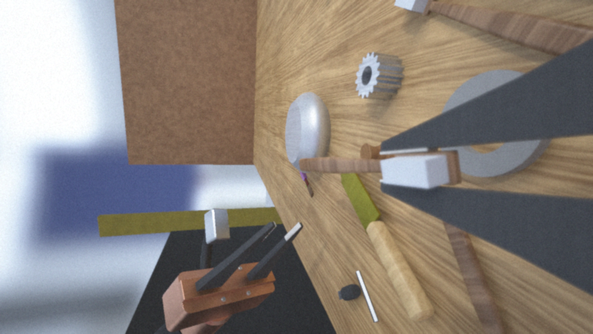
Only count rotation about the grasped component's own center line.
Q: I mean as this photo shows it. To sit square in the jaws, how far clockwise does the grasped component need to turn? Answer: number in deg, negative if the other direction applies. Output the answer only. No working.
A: 10.9

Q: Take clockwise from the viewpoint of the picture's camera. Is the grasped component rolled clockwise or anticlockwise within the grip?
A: anticlockwise
